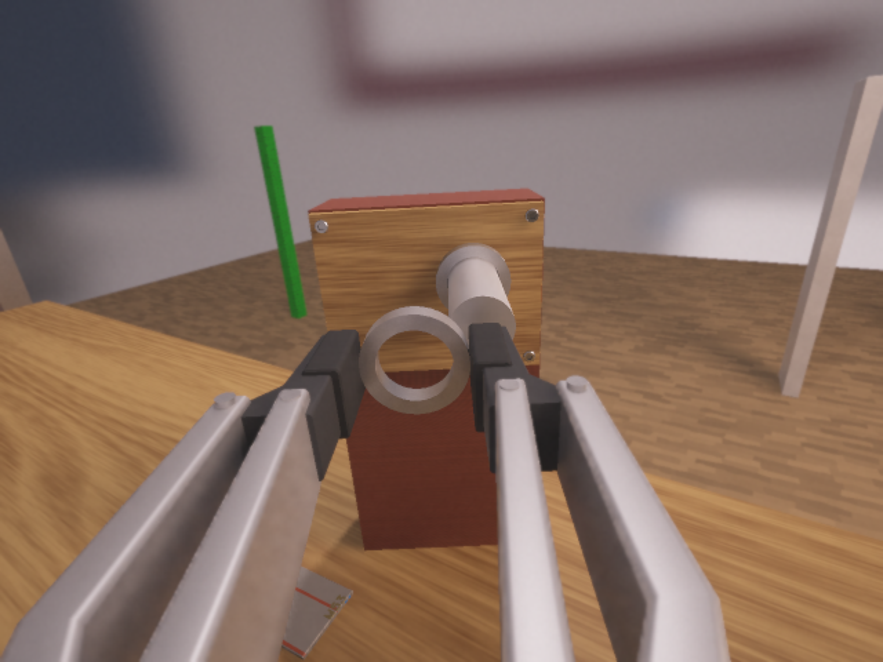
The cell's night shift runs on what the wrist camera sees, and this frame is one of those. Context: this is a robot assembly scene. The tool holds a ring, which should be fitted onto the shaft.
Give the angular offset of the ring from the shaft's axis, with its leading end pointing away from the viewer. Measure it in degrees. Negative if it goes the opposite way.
0
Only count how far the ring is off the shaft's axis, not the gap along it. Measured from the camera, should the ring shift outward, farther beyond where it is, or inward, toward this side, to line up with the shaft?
Inward
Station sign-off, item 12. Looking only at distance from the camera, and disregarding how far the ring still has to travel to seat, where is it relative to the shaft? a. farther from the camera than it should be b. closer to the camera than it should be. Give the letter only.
a
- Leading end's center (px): x=416, y=356
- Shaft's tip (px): x=482, y=328
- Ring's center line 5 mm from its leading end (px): x=415, y=363
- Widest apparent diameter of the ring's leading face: 107 px
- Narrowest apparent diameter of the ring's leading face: 95 px
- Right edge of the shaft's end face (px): x=515, y=327
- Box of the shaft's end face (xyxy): [448, 296, 515, 358]
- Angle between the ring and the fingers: 0°
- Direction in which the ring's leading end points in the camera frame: [-0.01, -0.39, 0.92]
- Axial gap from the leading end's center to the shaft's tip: 13.9 mm
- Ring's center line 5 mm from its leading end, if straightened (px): x=415, y=363
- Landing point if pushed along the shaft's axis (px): x=418, y=338
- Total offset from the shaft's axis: 22.8 mm
